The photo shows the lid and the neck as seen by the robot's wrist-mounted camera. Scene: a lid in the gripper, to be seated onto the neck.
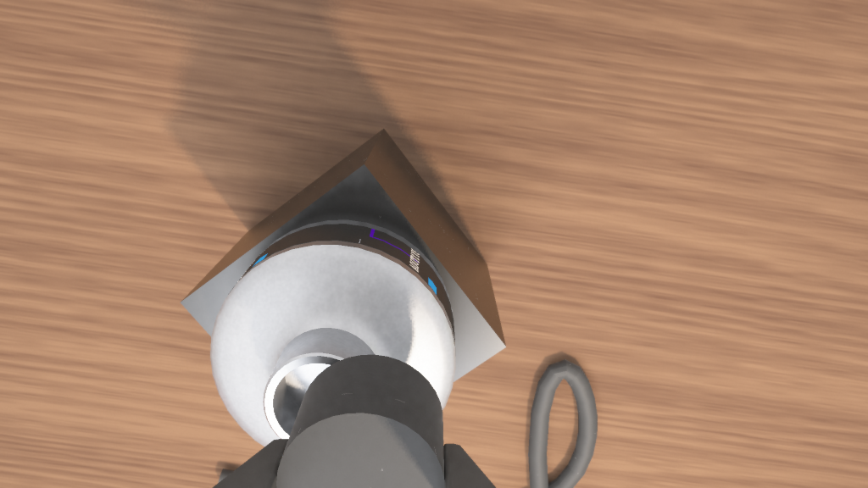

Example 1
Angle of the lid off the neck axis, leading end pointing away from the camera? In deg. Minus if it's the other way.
0.0
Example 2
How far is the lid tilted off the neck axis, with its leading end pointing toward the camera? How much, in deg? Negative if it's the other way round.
0.0
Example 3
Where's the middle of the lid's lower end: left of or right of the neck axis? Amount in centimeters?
Right, 1.0 cm
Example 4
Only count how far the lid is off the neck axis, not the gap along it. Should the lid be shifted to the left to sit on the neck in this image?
Yes
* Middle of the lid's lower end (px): (371, 419)
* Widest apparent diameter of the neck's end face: 110 px
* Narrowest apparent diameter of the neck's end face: 97 px
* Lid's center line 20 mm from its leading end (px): (361, 482)
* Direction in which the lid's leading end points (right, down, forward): [0.00, -0.28, 0.96]
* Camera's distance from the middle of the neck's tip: 14.3 cm
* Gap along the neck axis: 0.2 cm
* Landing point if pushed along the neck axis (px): (372, 413)
